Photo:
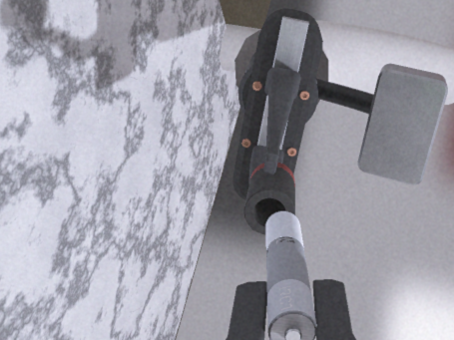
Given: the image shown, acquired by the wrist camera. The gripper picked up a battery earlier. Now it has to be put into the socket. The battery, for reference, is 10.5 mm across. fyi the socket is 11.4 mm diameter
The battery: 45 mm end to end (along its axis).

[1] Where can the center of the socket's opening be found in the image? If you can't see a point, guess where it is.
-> [269, 212]

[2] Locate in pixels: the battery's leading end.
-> [282, 226]

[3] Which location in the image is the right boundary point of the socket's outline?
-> [285, 214]

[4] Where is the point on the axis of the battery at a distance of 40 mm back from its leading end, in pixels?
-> [291, 319]

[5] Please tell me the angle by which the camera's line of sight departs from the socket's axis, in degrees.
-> 29°

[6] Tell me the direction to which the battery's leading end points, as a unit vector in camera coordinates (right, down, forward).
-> [-0.06, -0.26, 0.96]

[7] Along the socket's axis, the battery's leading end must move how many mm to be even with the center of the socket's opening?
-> 18.3 mm

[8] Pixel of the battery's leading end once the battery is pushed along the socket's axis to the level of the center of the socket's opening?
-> [283, 198]

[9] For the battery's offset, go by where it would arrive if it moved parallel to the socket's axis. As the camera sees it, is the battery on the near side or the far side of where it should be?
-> the near side

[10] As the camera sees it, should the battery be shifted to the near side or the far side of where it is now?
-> the far side

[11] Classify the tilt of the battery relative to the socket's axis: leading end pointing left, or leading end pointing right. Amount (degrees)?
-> left, 4°
